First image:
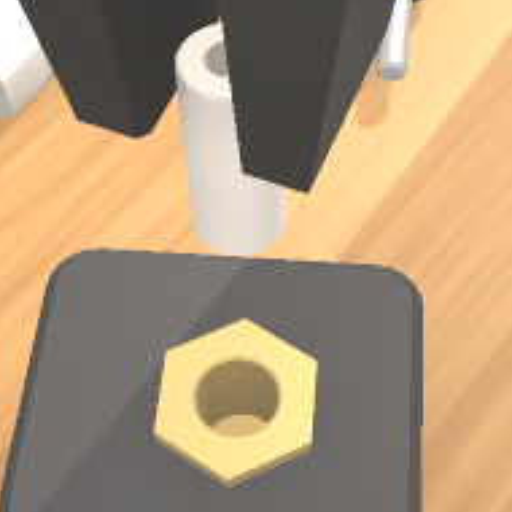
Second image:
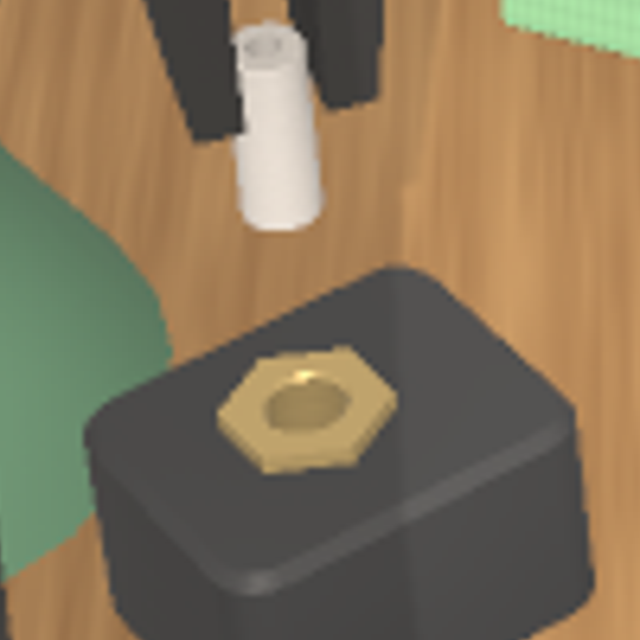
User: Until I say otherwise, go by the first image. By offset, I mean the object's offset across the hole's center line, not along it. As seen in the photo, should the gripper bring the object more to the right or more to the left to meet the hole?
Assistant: It should bring it more to the left.
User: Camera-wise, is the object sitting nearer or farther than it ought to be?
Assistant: farther
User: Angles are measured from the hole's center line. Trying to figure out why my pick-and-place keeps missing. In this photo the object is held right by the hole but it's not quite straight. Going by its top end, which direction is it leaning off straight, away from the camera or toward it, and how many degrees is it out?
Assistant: Away from the camera, 2°
